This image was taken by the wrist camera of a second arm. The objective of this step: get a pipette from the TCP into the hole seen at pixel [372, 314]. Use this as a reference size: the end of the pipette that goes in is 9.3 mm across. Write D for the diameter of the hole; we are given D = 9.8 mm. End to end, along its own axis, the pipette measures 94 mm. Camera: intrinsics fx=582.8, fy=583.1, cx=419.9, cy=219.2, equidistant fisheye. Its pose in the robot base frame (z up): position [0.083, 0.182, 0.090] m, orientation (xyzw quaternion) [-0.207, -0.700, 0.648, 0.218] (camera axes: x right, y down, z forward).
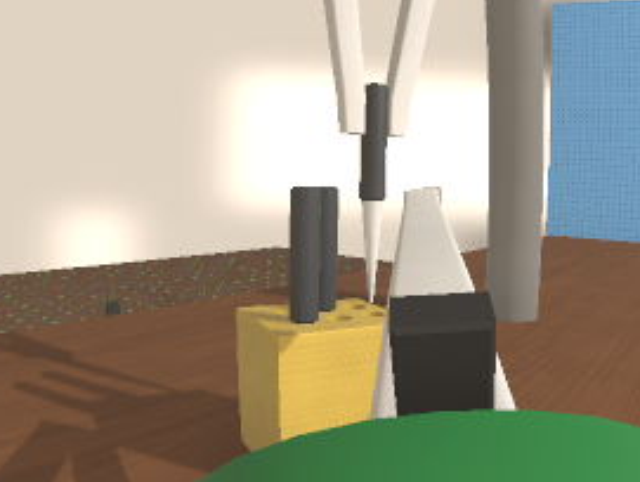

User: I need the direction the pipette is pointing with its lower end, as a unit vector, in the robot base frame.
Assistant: [0.00, 0.03, -1.00]
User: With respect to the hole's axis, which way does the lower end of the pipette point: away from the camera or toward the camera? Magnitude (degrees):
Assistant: Toward, 1°
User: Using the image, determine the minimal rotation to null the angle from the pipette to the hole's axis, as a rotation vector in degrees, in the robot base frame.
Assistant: [-2, 0, 0]
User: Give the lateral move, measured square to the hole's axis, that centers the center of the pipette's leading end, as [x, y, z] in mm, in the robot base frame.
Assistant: [9.9, 18.5, 0.0]
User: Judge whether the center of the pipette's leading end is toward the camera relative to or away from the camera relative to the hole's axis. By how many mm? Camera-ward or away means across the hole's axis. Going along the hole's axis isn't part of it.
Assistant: Can't tell exactly from this view: somewhere between 7.0 mm away and 25.0 mm away. A closer look or another angle would help.
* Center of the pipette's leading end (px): (370, 301)
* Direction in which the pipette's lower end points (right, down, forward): [-0.02, 1.00, 0.04]
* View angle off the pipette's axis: 79°
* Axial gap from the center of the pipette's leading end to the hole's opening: 0.7 mm
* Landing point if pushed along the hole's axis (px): (370, 303)
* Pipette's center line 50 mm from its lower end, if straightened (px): (374, 186)
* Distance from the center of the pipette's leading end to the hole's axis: 21.0 mm
